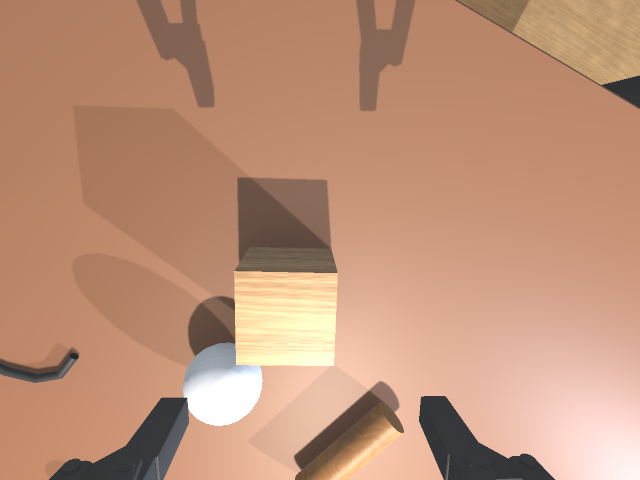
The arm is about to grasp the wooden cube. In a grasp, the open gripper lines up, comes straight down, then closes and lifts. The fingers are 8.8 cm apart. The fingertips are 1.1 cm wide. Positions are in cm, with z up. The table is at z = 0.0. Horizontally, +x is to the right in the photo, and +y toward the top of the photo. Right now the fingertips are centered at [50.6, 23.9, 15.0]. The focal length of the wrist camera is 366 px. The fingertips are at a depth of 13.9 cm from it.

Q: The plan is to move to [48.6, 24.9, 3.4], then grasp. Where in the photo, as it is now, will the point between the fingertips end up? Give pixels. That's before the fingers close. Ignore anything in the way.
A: [277, 284]

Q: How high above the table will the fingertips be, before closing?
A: 3.4 cm

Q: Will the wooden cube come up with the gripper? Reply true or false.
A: true
